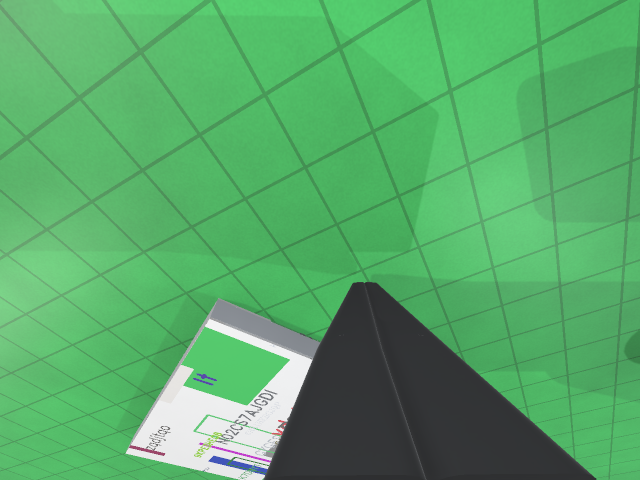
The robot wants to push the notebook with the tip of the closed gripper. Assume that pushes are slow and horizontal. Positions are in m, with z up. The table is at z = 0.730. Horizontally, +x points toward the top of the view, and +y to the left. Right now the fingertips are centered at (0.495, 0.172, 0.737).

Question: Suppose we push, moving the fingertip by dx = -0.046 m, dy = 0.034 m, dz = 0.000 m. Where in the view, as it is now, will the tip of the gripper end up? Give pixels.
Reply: (281, 363)

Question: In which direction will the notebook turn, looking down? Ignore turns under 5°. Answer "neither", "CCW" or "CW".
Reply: neither

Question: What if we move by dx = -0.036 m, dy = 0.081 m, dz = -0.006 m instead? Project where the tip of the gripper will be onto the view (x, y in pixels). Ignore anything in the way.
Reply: (178, 339)

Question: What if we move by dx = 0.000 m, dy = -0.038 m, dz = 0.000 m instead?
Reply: (465, 286)

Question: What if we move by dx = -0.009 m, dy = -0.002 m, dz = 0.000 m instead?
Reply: (366, 303)

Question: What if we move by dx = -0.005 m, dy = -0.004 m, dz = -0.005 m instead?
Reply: (371, 288)

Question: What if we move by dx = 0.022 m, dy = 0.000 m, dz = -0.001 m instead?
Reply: (368, 236)
